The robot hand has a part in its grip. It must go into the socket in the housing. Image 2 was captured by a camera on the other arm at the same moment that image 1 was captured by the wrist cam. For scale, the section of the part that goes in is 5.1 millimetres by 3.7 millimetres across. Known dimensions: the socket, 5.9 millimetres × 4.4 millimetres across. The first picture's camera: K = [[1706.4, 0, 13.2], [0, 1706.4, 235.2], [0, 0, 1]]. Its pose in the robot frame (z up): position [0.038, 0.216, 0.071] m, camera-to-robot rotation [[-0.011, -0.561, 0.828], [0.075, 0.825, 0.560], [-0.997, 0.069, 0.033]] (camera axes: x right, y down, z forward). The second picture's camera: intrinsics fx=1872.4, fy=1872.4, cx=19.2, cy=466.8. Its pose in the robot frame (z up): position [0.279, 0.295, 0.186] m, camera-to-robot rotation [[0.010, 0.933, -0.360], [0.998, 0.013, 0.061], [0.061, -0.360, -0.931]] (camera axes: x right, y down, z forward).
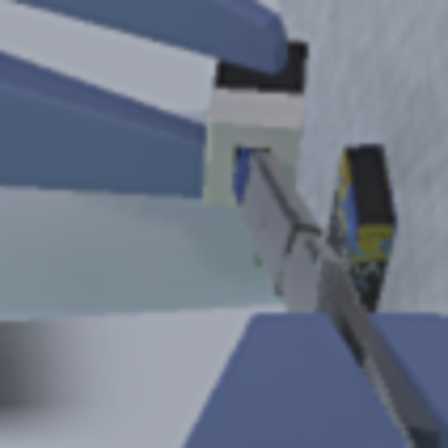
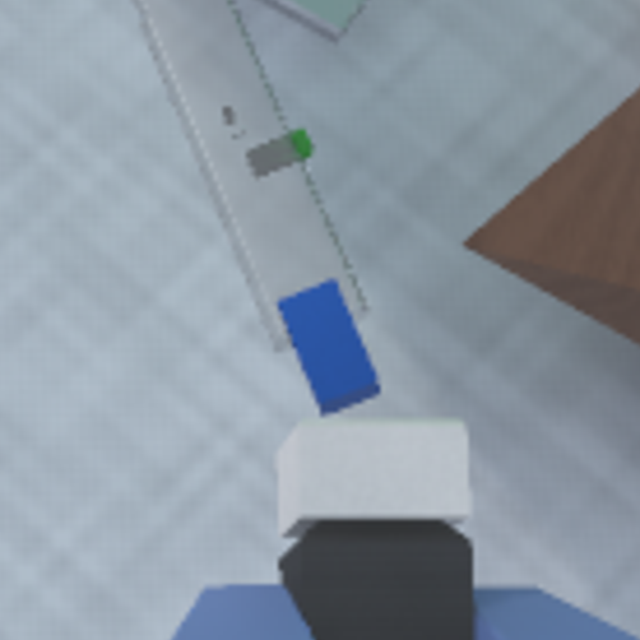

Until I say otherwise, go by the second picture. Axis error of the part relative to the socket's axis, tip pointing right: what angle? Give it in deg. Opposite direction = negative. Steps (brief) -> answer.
Tip at (350, 399)
30 mm back along its center line: (221, 96)
If it were straight, that would be at (340, 52)
The difference has a component of 121.5 px left
At about 11.8 px/mm, that's 121.5 / 11.8 = 10.3 mm
Its rear end leans asin(10.3 / 30) = 20° that way, so its tip points right
=> +20

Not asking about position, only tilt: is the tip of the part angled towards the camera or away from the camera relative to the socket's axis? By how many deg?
7° towards

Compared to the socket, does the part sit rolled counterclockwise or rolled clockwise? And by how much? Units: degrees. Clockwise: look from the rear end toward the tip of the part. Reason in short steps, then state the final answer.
Across its tip, its midline runs from (321, 411) to (380, 387)
Matched to the socket, that would run from (321, 408) to (380, 389)
So it's rolled about 12° clockwise
=> 12° clockwise
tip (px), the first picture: (250, 170)
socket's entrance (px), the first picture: (251, 167)
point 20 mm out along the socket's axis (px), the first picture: (240, 257)
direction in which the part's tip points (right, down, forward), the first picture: [0.00, -0.28, 0.96]
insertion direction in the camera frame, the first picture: [0.18, -0.56, 0.81]
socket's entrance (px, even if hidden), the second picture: (368, 434)
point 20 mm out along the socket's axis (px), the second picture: (360, 198)
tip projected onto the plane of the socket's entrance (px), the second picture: (351, 434)
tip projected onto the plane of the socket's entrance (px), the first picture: (251, 158)
